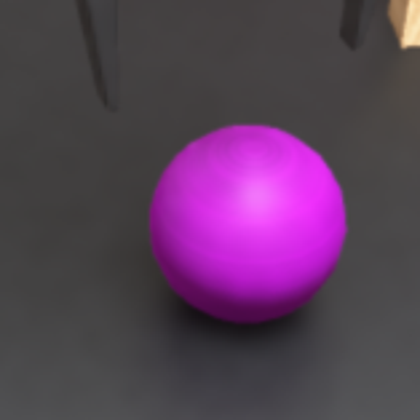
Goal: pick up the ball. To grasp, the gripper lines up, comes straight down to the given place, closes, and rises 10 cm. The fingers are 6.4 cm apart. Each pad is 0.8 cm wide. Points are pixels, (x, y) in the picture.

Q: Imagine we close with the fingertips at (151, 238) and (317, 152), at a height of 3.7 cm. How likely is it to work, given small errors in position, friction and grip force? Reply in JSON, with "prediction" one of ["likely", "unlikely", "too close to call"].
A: {"prediction": "too close to call"}
